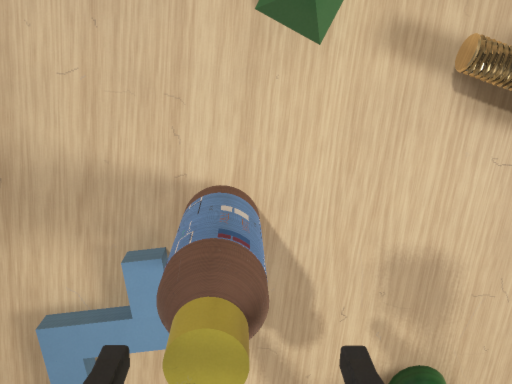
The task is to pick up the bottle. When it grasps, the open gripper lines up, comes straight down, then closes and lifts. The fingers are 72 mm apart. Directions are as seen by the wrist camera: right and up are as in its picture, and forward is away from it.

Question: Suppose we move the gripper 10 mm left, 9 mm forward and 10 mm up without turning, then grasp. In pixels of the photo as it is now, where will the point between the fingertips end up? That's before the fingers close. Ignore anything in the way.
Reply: (208, 320)

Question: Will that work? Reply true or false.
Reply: true

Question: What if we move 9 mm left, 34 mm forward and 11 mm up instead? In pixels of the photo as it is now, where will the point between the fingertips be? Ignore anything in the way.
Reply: (217, 299)

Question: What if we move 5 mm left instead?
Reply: (221, 356)
